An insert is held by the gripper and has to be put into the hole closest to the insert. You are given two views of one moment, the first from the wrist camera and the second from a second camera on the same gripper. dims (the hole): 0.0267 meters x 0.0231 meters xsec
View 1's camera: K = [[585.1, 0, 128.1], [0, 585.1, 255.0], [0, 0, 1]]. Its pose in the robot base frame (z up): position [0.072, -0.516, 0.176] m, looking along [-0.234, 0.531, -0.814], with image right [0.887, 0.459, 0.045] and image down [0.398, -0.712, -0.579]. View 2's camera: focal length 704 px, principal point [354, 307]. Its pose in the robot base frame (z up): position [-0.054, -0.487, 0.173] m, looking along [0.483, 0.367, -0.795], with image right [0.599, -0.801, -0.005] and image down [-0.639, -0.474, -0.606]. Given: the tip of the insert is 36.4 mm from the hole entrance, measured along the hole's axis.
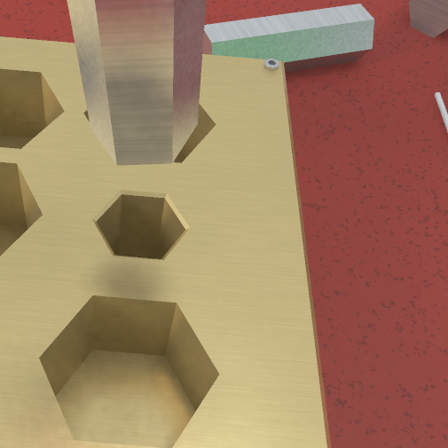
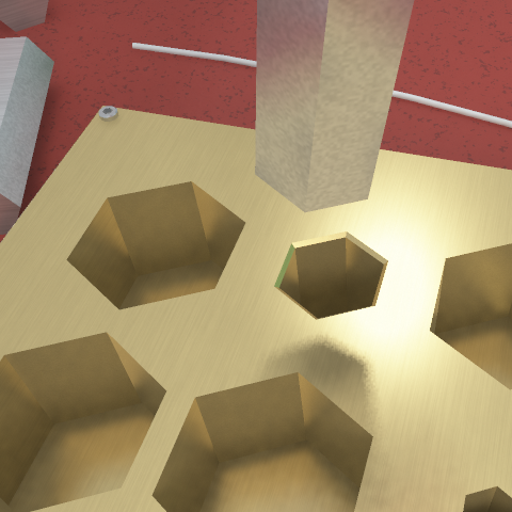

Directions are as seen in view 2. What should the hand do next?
Tilt the insert's top 7 degrees left and 8 degrees farther from the camera, pivoting on its lower end. Twist it 4 degrees clockwise, as seen from its top. Move the insert 1.8 mm right and 1.2 mm farther from the camera. Then push it straight in.
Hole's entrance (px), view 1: [141, 223]
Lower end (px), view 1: [143, 126]
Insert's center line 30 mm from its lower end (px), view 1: [138, 30]
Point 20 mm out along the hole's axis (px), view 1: [145, 176]
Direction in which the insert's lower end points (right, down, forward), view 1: [0.06, 0.45, 0.89]
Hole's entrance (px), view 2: [332, 273]
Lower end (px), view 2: [318, 162]
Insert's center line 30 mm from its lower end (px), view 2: [333, 40]
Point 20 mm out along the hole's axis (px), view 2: [329, 215]
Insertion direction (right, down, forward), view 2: [0.01, 0.61, 0.80]
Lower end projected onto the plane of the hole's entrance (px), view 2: [325, 277]
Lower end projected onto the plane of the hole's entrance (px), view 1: [135, 219]

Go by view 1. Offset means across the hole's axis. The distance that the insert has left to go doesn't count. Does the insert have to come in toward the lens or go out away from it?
in

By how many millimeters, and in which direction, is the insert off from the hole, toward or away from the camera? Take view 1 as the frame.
1.3 mm away from the camera
